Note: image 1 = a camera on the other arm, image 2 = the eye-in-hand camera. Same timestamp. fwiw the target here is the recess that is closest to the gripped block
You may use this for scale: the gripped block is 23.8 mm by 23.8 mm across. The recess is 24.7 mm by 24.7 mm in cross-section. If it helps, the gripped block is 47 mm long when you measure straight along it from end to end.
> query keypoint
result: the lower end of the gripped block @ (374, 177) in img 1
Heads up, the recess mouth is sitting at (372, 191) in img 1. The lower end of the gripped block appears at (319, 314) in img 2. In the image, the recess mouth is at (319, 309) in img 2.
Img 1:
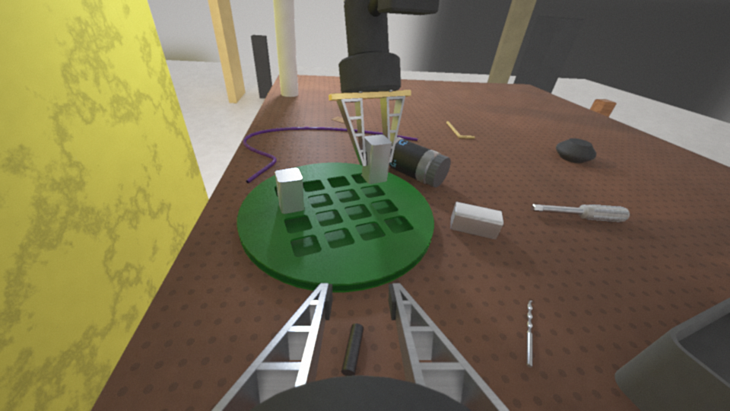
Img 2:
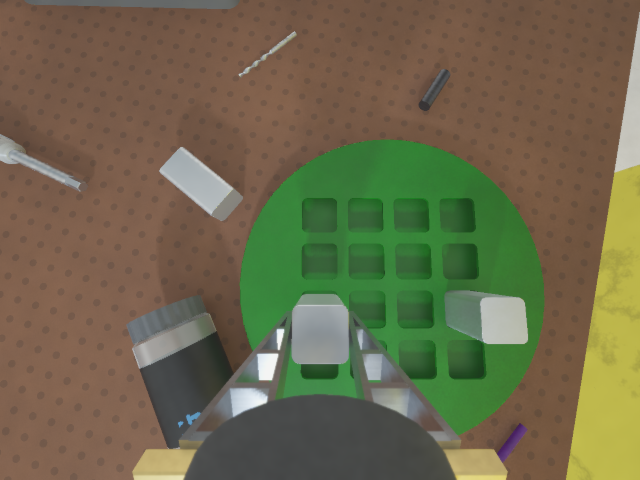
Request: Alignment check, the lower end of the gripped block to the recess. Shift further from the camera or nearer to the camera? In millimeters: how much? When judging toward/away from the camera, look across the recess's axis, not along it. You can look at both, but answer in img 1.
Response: 0.0 mm

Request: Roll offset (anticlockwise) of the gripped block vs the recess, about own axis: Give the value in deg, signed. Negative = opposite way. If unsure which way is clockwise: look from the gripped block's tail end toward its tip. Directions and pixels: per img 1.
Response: 0.0

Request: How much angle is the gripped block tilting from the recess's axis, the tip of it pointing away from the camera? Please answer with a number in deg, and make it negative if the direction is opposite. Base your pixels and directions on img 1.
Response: 0.1
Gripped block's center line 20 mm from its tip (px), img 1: (375, 162)
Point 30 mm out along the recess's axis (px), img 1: (375, 169)
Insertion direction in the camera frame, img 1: [-0.06, 0.81, 0.59]
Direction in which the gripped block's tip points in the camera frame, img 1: [-0.06, 0.81, 0.59]
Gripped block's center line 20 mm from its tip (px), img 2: (319, 321)
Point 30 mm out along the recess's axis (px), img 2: (319, 317)
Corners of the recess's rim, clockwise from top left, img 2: (301, 290), (337, 290), (338, 328), (301, 328)
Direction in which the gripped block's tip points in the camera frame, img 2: [-0.01, 0.12, 0.99]
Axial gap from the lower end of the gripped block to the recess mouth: 18.5 mm
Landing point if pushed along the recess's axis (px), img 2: (319, 309)
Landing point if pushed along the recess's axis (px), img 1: (372, 191)

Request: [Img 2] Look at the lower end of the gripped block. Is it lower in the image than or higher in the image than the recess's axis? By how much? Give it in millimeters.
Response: 0.1 mm lower
